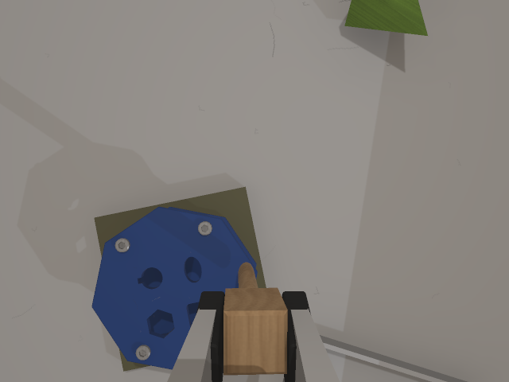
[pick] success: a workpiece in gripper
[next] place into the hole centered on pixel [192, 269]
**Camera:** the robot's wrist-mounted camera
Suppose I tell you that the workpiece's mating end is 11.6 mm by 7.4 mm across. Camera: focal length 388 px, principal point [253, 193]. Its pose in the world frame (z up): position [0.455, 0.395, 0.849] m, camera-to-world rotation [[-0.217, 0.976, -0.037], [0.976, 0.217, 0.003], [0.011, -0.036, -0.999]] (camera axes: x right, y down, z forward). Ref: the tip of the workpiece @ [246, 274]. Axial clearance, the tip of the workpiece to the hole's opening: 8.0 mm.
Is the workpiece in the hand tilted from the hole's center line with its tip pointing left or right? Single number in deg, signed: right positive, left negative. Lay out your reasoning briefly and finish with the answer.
Tip at [246, 274]
50 mm back along its center line: [250, 307]
If it were straight, that would be at [244, 301]
The difference has a component of 5.9 px right
At about 3.05 px/mm, that's 5.9 / 3.05 = 1.9 mm
Its tail end leans asin(1.9 / 50) = 2° that way, so its tip points left
Answer: -2
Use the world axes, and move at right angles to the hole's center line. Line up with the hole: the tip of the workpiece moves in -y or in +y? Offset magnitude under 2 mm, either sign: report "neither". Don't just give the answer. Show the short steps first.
Move right ≈ -25.5 mm, along [-0.22, 0.98, 0.00]
Move down in the image ≈ -1.1 mm, along [0.98, 0.22, 0.00]
y: -25.5 × 0.98 + -1.1 × 0.22 = -25.2 mm
Answer: -y
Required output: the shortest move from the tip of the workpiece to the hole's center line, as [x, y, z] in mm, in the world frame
[4.5, -25.2, 0.0]
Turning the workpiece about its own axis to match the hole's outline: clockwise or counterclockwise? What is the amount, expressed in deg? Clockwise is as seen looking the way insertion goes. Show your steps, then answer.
Across its tip, its midline runs from [238, 274] to [254, 274]
Matched to the hole, that would run from [238, 276] to [254, 273]
So it's rolled about 12° clockwise
Answer: 12 degrees counterclockwise
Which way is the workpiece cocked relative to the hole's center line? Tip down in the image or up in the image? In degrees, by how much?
2 degrees up
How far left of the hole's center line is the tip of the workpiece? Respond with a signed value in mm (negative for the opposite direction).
-25.5
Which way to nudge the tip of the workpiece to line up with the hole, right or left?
left
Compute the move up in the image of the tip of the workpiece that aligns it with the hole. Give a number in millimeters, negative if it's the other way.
1.1
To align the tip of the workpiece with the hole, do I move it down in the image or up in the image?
up
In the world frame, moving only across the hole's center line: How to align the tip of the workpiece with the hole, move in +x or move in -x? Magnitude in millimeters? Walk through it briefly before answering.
Move right ≈ -25.5 mm, along [-0.22, 0.98, 0.00]
Move down in the image ≈ -1.1 mm, along [0.98, 0.22, 0.00]
x: -25.5 × -0.22 + -1.1 × 0.98 = 4.5 mm
Answer: 4.5 mm +x
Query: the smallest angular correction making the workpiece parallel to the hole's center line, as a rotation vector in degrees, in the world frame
[3, -2, 0]
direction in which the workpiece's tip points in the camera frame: [-0.05, -0.01, 1.00]
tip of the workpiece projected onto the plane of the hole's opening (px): [246, 272]
